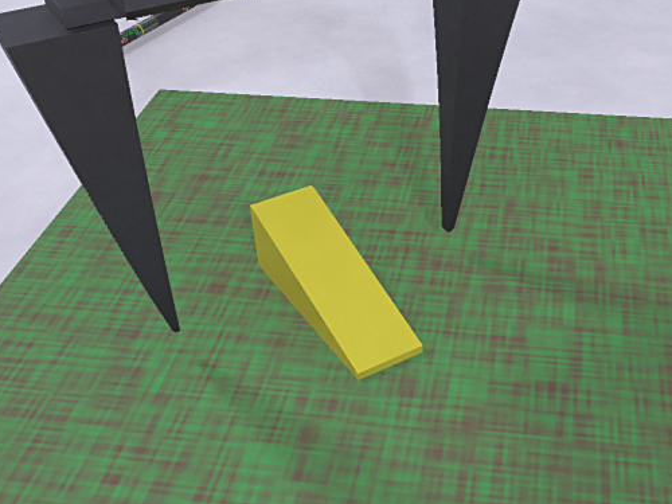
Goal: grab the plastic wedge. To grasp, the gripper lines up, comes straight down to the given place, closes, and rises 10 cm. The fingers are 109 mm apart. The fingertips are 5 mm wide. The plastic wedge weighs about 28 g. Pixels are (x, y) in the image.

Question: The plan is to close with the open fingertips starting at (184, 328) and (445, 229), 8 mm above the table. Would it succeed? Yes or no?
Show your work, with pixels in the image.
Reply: Way in: clear.
The fingers overlap it by 12 mm from their tips.
Width at the pads: 25 mm
Once gripped, the pads press on it head-on.
Weight: about 28 g
Center of mass: (320, 271), 1 mm horizontally from the middle of where it's gripped
The pads can hold that.
Answer: Yes
